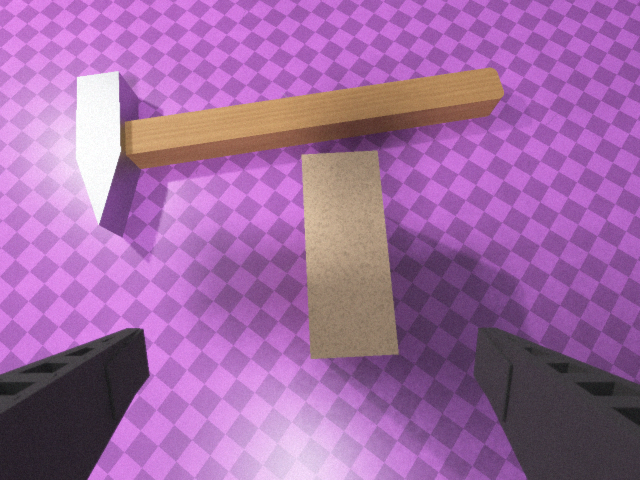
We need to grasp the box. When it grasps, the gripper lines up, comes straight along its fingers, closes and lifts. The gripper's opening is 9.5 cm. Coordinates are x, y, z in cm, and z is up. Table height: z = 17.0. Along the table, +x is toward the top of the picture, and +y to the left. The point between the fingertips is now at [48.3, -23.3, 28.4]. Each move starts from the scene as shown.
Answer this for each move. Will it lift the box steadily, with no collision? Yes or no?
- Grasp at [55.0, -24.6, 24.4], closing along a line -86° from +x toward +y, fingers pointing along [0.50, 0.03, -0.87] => No
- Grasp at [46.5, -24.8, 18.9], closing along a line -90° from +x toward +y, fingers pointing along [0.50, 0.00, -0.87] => No
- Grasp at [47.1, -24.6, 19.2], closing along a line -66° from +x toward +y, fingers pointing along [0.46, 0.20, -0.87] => No
